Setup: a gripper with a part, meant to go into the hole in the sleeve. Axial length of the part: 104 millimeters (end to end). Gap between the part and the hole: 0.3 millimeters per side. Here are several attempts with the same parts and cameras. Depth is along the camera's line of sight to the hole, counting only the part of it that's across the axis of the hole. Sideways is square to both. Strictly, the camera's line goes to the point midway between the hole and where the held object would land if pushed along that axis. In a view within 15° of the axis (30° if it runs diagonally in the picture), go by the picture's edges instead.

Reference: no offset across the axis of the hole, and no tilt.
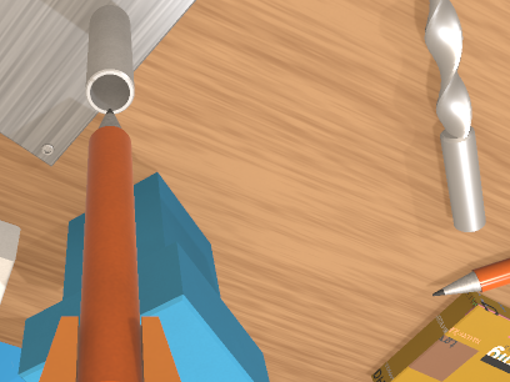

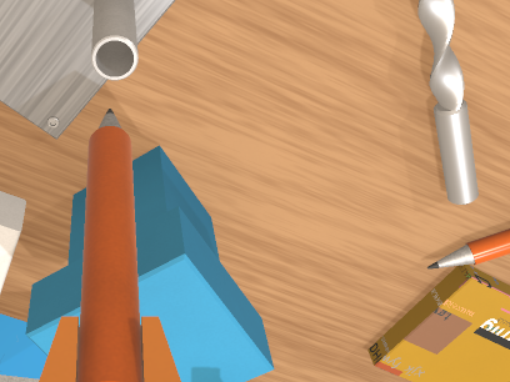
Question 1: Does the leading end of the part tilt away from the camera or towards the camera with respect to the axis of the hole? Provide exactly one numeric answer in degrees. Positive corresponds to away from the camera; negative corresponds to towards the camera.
0
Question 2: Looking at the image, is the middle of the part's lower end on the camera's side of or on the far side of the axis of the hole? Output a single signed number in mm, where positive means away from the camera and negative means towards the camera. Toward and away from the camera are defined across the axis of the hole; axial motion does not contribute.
4
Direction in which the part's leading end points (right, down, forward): [0.00, -0.61, 0.79]

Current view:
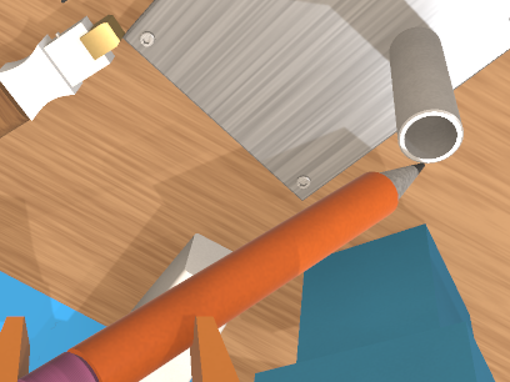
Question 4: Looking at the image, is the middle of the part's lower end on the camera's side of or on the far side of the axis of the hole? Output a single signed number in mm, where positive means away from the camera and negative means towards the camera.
6
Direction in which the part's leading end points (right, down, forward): [0.76, -0.40, 0.51]

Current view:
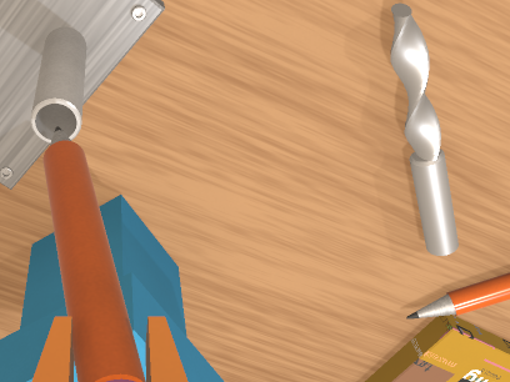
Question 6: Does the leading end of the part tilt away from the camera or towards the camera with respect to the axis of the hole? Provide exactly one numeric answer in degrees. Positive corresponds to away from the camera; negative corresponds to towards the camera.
5
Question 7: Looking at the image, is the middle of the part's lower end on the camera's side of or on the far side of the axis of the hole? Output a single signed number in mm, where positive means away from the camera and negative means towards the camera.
1
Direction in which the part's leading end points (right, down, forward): [-0.15, -0.55, 0.82]

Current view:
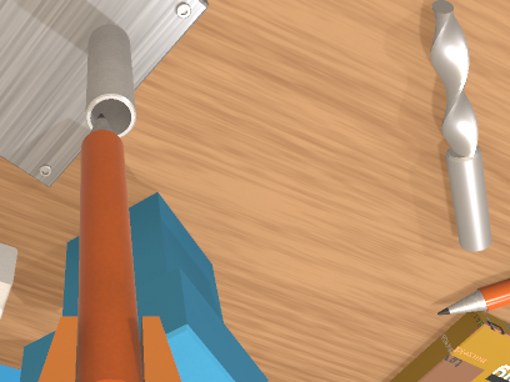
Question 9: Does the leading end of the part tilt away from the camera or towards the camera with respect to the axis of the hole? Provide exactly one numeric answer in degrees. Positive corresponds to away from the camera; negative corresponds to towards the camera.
1
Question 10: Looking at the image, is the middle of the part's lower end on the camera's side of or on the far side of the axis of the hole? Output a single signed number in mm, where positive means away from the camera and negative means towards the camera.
-1
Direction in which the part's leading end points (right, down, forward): [-0.02, -0.59, 0.80]

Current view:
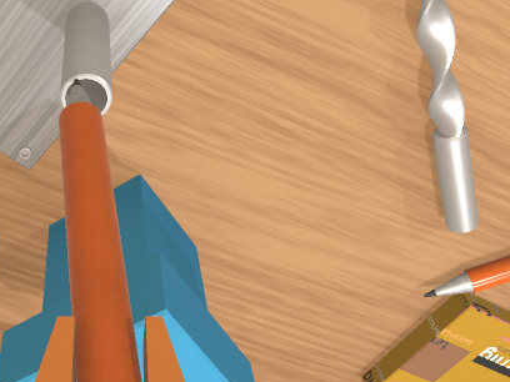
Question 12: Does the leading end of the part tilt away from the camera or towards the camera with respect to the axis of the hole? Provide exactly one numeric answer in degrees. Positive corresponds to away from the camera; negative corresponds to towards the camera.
-5
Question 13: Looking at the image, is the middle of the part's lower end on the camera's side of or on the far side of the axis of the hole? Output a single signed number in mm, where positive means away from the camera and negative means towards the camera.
-5
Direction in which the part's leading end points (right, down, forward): [-0.09, -0.68, 0.72]
